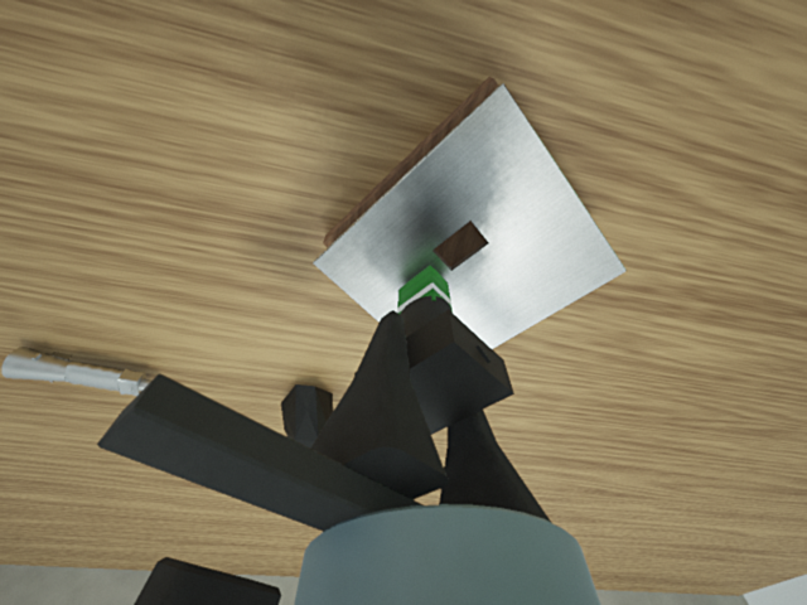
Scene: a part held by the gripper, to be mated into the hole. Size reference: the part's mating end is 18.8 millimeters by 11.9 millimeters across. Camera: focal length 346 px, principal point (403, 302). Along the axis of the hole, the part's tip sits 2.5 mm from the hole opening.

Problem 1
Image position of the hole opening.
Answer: (460, 246)
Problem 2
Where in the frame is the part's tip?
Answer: (422, 285)
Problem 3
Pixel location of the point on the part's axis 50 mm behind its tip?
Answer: (428, 372)
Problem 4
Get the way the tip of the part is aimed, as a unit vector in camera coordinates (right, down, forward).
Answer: [0.01, -0.61, 0.80]
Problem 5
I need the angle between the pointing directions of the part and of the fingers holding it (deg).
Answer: 0°
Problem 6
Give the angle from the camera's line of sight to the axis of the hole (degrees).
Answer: 24°
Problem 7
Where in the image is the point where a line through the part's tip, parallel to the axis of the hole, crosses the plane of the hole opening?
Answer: (422, 282)
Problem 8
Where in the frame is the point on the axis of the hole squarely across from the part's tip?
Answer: (461, 249)
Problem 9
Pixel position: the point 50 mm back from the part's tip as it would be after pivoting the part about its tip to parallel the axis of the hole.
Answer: (419, 364)
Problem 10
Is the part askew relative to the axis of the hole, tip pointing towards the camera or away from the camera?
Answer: towards
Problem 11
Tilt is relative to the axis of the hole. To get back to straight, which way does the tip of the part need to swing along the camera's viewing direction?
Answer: Away from the camera
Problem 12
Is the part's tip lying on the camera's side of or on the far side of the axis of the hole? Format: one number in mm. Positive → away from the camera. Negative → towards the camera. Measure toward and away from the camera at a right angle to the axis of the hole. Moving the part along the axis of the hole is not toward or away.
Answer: +15.9
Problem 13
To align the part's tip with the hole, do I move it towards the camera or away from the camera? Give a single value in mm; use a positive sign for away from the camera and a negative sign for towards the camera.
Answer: -15.9
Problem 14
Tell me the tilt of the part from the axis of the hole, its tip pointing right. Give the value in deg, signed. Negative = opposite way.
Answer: -3
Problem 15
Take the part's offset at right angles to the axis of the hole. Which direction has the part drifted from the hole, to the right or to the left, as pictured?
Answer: It has drifted to the left.
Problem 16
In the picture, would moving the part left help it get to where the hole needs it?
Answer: No
